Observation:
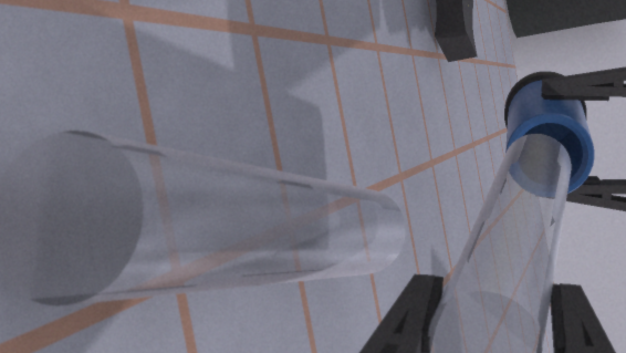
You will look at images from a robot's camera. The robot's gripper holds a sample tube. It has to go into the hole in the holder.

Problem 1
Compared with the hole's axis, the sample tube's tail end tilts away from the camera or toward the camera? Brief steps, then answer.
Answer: Tip at (537, 165)
50 mm back along its center line: (518, 229)
If it were straight, that would be at (541, 233)
The difference has a component of 4.9 px toward the camera
At about 3.76 px/mm, that's 4.9 / 3.76 = 1.3 mm
Its tail end leans asin(1.3 / 50) = 1° that way, so its tip points away from the camera
So: toward

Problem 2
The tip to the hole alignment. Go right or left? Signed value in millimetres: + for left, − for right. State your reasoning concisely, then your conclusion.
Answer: Tip at (537, 165), hole at (550, 156)
Gap along the axis ≈ 12.1 mm
Pushed straight in, it lands at (536, 152)
Its miss has a component of 13.0 px left
Scale that way ≈ 3.1 px/mm
Offset = 13.0 / 3.1 = 4.2 mm
So: -4.2

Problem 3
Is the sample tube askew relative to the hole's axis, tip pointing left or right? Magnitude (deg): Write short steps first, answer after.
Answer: Tip at (537, 165)
50 mm back along its center line: (518, 229)
If it were straight, that would be at (541, 233)
The difference has a component of 22.5 px left
At about 4.08 px/mm, that's 22.5 / 4.08 = 5.5 mm
Its tail end leans asin(5.5 / 50) = 6° that way, so its tip points right
So: right, 6 degrees

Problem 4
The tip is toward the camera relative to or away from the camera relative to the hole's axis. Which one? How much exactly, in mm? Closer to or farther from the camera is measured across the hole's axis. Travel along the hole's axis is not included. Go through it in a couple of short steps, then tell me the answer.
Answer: Tip at (537, 165), hole at (550, 156)
Gap along the axis ≈ 12.1 mm
Pushed straight in, it lands at (536, 152)
Its miss has a component of 4.3 px toward the camera
Scale that way ≈ 2.94 px/mm
Offset = 4.3 / 2.94 = 1.5 mm
So: toward, 1.5 mm
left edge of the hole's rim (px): (516, 158)
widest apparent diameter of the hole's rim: 66 px
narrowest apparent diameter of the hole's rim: 63 px
